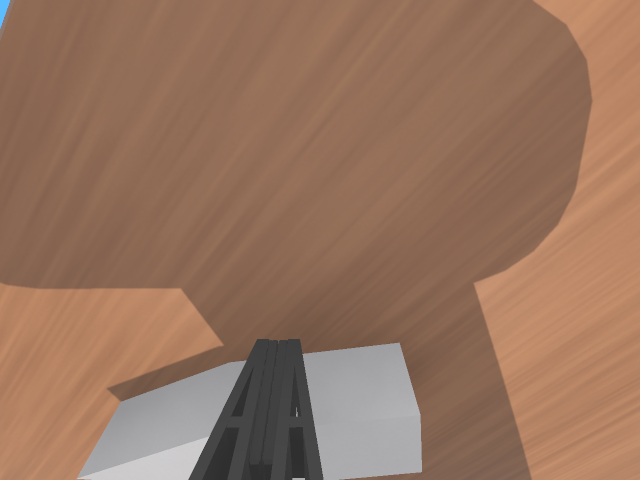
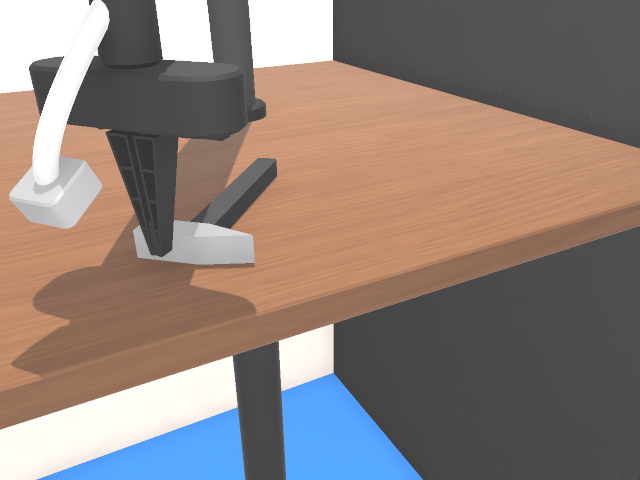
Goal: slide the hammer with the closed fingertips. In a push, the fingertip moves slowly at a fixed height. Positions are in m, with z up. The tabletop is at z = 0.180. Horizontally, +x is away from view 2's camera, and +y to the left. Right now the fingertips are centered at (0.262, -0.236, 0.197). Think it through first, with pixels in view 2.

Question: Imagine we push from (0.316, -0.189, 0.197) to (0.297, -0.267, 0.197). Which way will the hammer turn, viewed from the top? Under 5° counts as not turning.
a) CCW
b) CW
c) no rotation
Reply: Center of mass: (193, 236)
Path: (122, 223) to (210, 232)
The line of the push goes through the center of mass.
That leaves almost no lever to turn it.
Answer: c
